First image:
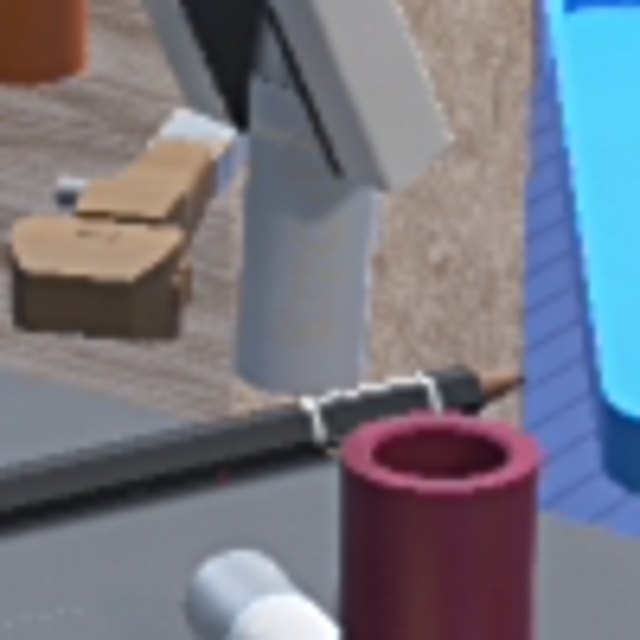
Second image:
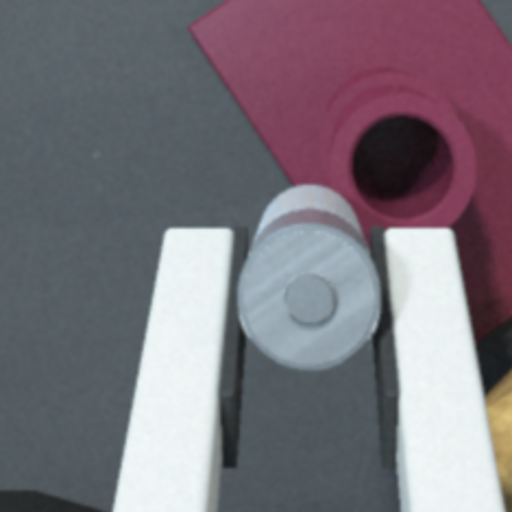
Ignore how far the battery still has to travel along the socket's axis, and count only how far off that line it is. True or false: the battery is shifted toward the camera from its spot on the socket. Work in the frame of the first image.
False
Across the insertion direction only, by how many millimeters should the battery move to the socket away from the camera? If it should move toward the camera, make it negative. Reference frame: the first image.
-4 mm
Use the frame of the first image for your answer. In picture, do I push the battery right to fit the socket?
Yes
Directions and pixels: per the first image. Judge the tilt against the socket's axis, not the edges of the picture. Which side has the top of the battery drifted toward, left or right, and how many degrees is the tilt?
Right, 3.1°
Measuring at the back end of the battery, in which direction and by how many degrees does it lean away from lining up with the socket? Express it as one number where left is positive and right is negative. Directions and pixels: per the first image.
-3.1°
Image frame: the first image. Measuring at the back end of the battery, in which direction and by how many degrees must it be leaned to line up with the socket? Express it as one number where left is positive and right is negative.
+3.1°
